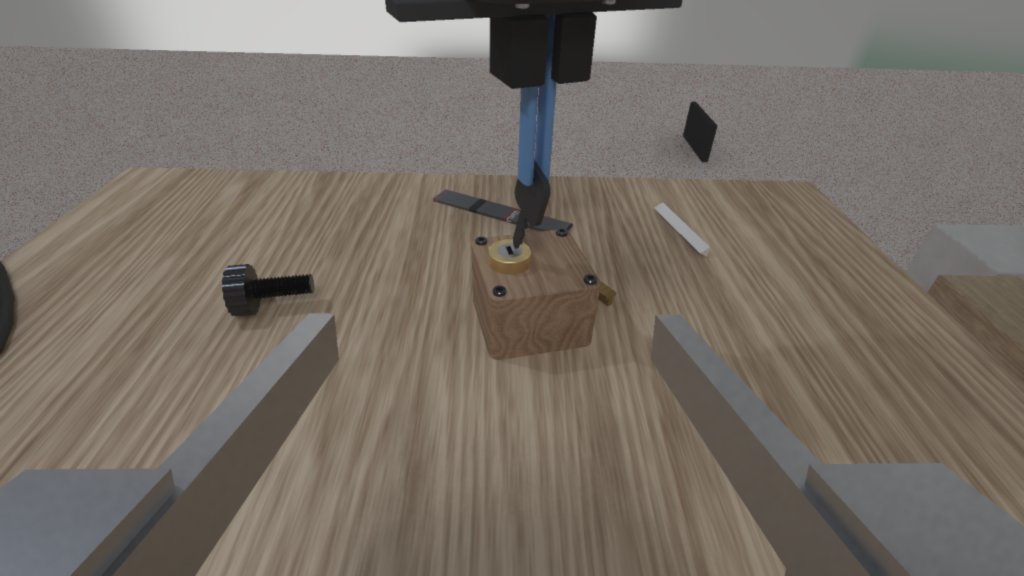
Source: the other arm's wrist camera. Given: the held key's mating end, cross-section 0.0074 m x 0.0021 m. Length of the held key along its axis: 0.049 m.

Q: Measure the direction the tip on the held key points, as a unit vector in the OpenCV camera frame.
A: [-0.20, 0.65, 0.73]
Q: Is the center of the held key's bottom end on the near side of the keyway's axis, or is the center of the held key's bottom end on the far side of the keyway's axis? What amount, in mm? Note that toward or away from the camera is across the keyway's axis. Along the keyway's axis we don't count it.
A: Far side, 1 mm
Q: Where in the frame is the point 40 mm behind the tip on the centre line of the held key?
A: (533,186)
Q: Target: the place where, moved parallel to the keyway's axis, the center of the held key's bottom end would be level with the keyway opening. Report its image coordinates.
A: (515,249)
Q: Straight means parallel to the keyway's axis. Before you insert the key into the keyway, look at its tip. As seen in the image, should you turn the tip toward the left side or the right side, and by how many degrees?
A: The right side, 10 degrees
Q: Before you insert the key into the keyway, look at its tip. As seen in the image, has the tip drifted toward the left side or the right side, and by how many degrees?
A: The left side, 10 degrees
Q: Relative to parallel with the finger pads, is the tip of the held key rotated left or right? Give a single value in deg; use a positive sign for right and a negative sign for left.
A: -5
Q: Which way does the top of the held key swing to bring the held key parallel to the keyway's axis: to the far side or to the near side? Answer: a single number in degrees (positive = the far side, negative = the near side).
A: 11
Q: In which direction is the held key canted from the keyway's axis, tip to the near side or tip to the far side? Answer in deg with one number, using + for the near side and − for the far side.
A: -11
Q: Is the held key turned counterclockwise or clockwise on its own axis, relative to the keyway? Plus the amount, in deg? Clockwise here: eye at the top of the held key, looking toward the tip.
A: Can't tell exactly from this view: probably between 12° clockwise and 19° counterclockwise. A closer look or another angle would help.
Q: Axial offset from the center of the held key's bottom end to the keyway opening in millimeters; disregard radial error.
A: 2 mm
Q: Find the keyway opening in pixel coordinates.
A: (509,250)
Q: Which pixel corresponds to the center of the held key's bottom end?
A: (516,247)
